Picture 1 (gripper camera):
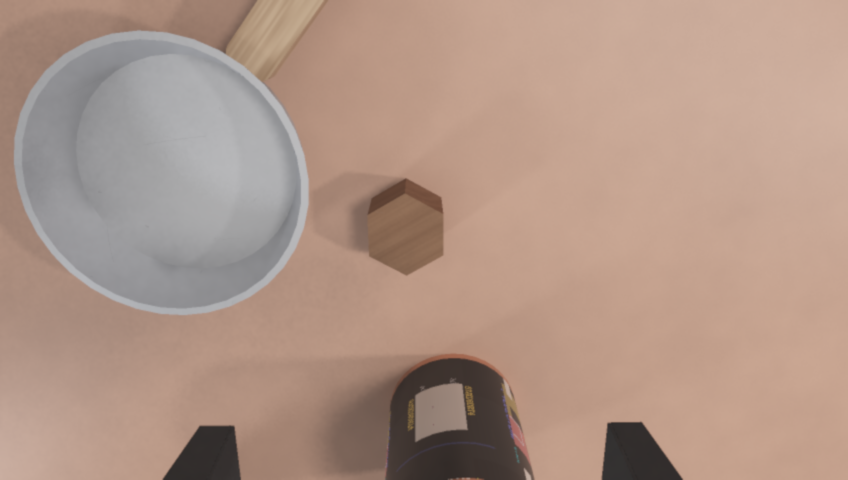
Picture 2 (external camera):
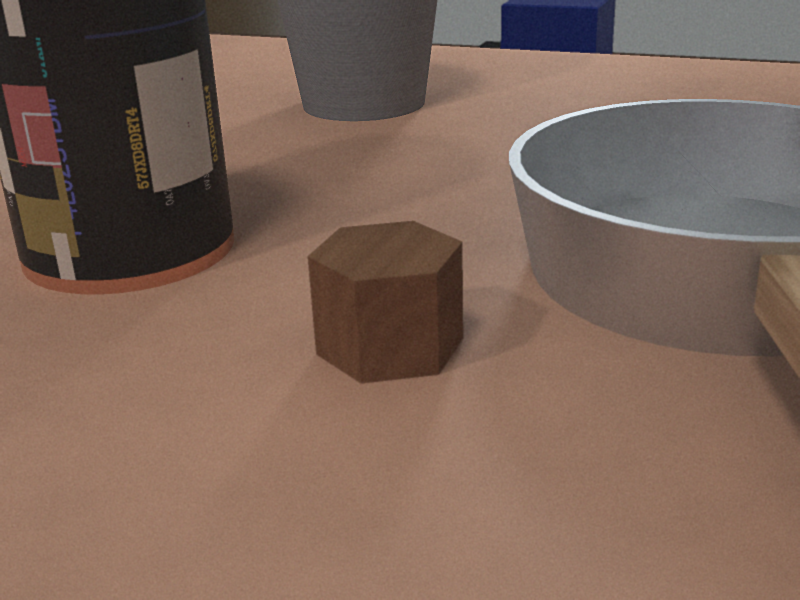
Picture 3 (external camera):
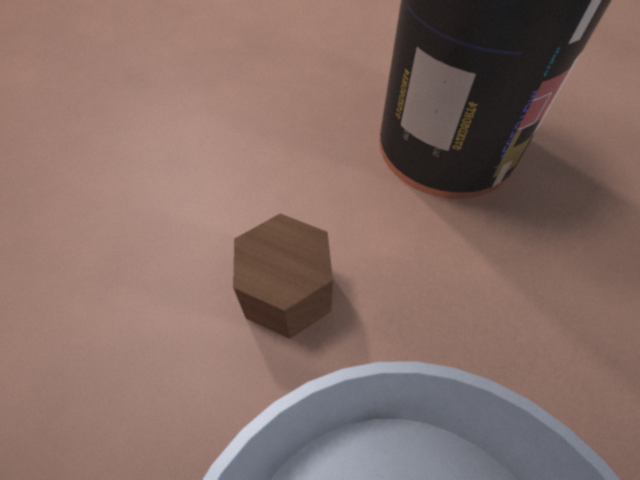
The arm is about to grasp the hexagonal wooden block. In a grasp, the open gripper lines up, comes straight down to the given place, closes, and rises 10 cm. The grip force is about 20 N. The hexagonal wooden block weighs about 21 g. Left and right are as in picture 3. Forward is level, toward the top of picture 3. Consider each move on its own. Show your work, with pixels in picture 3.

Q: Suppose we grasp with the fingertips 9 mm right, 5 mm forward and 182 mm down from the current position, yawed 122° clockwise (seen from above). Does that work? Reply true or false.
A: Open fingertips: [182, 259] and [390, 250]
Their height above the table: 20 mm
Way in: clear.
The fingers overlap it by 10 mm from their tips.
Width at the pads: 36 mm
Once gripped, the pads press on it head-on.
Weight: about 21 g
Center of mass: [285, 276], 7 mm horizontally from the middle of where it's gripped
The pads can hold that.
Answer: true

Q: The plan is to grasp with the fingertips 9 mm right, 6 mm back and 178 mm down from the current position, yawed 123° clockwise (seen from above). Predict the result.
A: Open fingertips: [175, 276] and [394, 269]
Their height above the table: 24 mm
Way in: clear.
The fingers overlap it by 6 mm from their tips.
Width at the pads: 36 mm
Once gripped, the pads press on it head-on.
Weight: about 21 g
Center of mass: [285, 276], 3 mm horizontally from the middle of where it's gripped
The pads can hold that.
Answer: It's held firmly, and lifts cleanly.

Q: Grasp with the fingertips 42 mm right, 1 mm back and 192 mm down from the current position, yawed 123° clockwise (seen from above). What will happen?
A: Open fingertips: [265, 281] and [466, 275]
Their height above the table: 10 mm
Way in: a finger hits the hexagonal wooden block at [257, 278].
Answer: A finger hits the hexagonal wooden block on the way in.

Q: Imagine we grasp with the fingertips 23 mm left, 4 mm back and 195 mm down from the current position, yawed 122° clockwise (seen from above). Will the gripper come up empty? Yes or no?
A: Open fingertips: [111, 292] and [313, 283]
Their height above the table: 7 mm
Way in: a finger hits the hexagonal wooden block at [311, 238].
Answer: Yes
